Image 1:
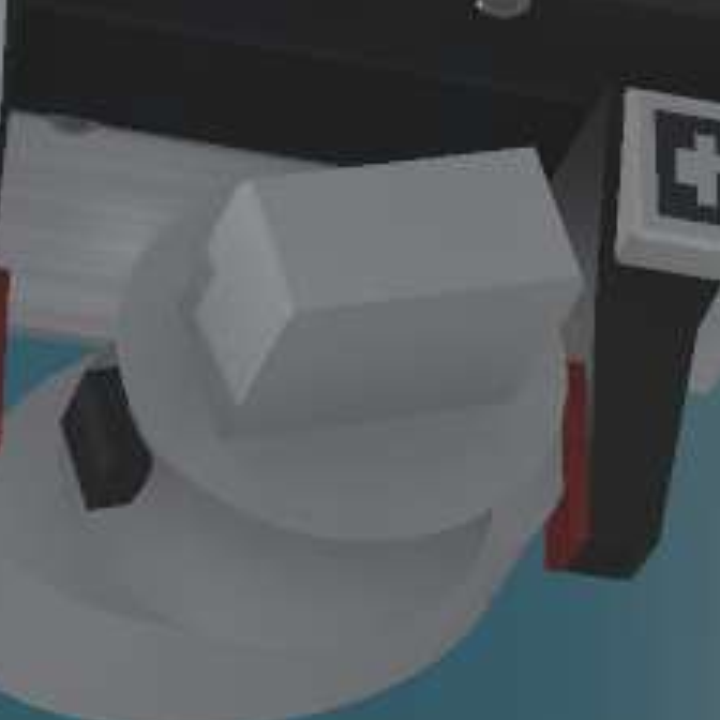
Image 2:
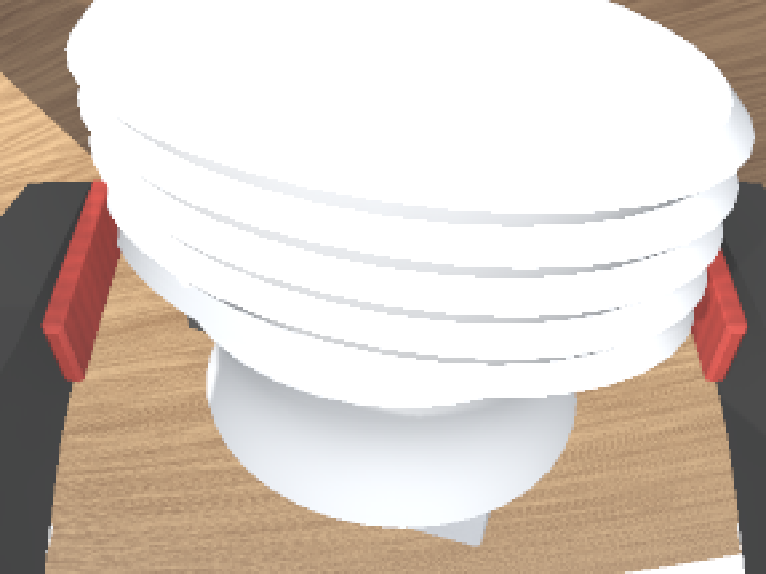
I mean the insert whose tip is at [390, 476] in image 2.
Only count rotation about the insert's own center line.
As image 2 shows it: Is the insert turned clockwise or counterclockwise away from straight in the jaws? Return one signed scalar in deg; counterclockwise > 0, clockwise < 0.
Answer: -18.2
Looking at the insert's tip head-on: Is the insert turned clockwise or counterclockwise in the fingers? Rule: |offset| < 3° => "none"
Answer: Counterclockwise
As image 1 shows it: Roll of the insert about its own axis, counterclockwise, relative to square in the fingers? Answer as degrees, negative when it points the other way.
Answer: 18.2
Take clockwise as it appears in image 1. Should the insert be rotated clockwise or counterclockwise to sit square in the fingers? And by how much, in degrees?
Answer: Clockwise, 18.2°
